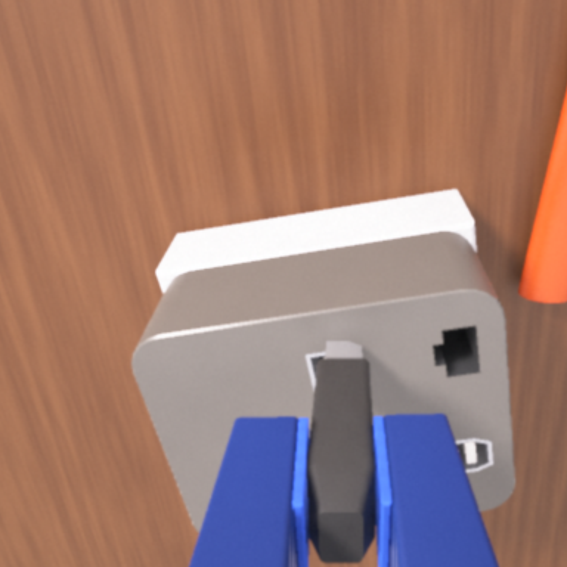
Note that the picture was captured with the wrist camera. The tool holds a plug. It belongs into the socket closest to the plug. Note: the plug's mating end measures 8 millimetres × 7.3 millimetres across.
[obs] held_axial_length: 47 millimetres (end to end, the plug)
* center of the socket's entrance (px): [331, 370]
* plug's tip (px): [344, 357]
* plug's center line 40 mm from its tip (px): [341, 500]
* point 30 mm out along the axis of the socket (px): [331, 482]
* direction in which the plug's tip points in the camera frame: [0.01, -0.34, 0.94]
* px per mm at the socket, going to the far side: 3.8
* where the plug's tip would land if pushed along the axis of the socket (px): [344, 355]

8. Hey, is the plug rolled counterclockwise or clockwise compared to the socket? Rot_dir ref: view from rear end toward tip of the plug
clockwise

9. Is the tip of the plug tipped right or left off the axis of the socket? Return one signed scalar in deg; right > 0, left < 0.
+1

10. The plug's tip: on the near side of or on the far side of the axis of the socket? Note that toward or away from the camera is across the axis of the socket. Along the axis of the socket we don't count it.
near side

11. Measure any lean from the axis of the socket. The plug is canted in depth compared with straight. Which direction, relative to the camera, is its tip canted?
Away from the camera
